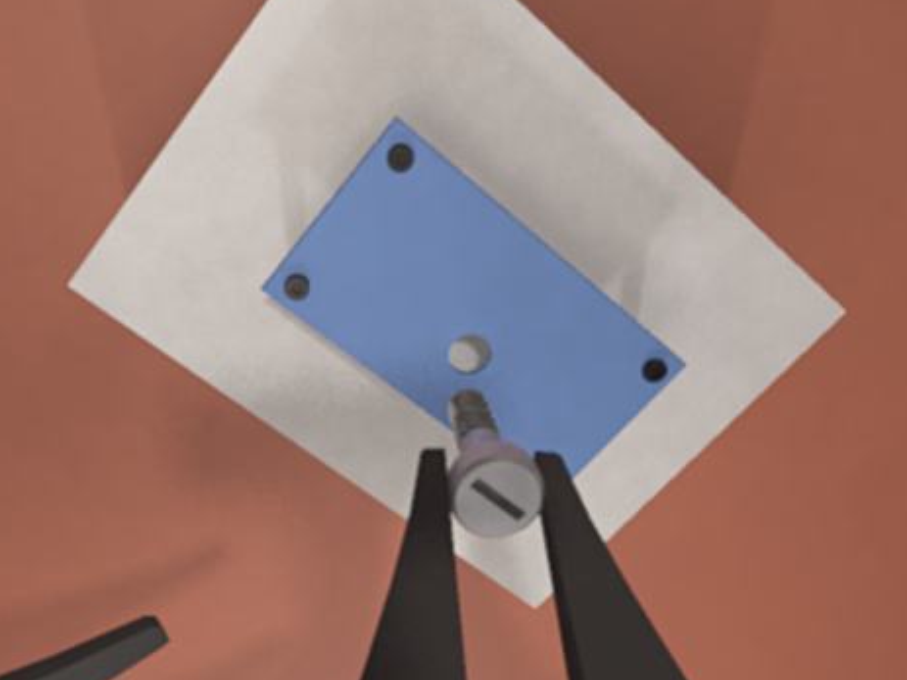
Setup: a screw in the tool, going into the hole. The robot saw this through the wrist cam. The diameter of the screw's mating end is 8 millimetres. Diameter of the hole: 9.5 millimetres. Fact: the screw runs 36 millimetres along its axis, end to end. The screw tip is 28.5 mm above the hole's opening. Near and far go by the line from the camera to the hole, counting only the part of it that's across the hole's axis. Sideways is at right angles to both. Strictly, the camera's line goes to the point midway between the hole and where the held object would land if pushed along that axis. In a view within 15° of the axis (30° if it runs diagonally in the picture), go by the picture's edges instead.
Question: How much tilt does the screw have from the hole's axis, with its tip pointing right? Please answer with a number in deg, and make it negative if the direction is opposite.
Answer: 0
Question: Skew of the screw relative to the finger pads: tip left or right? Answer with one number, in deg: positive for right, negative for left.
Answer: -2
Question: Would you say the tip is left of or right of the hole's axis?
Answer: Left
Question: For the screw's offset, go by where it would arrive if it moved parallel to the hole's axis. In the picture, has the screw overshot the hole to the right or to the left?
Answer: It has overshot to the left.
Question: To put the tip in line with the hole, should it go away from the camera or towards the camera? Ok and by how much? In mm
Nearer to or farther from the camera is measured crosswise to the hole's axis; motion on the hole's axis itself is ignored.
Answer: Away, 2.1 mm
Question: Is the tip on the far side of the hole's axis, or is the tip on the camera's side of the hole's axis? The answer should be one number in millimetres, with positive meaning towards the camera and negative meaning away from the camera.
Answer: +2.1
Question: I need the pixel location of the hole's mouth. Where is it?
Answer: (470, 354)
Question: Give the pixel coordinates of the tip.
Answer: (467, 406)
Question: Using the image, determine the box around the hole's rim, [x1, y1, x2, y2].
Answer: [448, 334, 491, 374]
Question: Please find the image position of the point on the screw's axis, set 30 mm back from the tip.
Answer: (491, 480)
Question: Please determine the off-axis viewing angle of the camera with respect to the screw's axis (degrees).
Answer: 25 deg
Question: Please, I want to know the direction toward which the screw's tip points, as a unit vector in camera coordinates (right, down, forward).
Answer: [-0.03, -0.42, 0.91]
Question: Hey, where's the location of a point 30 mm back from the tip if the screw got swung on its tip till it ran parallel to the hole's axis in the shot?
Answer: (493, 480)
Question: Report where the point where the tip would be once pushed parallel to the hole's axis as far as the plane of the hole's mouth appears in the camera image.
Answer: (448, 353)
